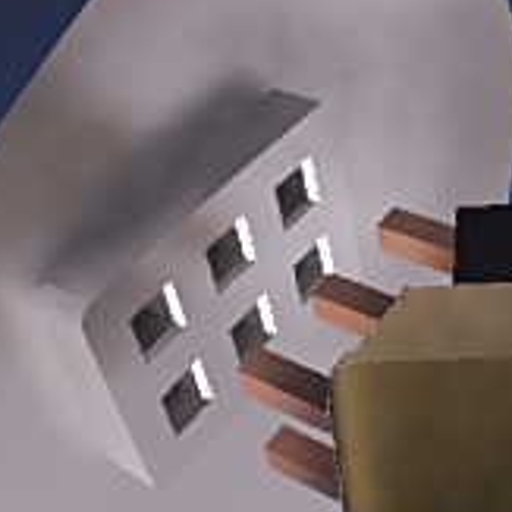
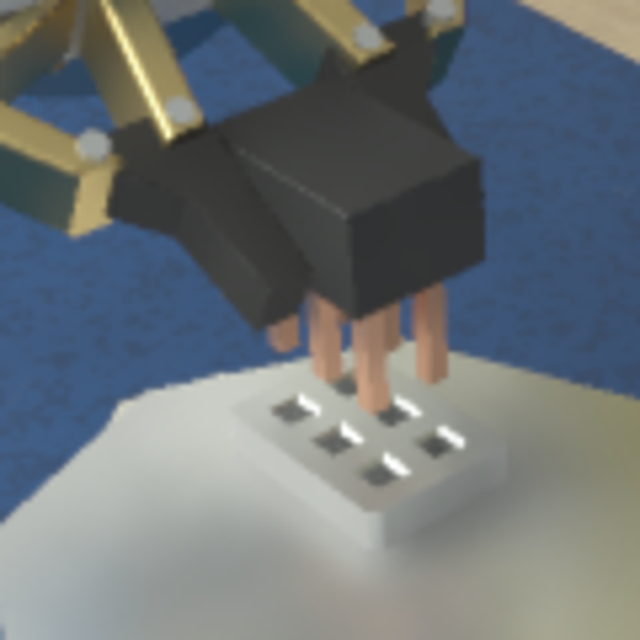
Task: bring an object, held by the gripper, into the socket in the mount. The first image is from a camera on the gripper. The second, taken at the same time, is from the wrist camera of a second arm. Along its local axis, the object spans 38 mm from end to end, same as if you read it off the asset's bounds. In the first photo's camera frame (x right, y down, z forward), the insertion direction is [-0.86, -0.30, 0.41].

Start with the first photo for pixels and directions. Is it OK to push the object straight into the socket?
Yes. It's lined up and straight, so slide it straight in.

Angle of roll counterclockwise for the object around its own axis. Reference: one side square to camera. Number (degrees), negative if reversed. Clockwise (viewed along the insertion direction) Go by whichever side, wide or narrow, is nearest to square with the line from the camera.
-36
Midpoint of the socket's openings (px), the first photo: [242, 295]
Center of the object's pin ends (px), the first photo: [332, 335]
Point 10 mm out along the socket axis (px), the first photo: [310, 324]
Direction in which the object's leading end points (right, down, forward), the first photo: [-0.87, -0.29, 0.41]
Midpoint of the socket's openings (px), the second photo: [365, 425]
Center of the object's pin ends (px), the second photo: [357, 360]
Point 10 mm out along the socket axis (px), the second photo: [360, 375]
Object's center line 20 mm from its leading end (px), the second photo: [348, 250]
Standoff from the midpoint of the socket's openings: 13.0 mm
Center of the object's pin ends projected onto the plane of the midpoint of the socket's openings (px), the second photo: [364, 426]
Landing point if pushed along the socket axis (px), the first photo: [243, 296]
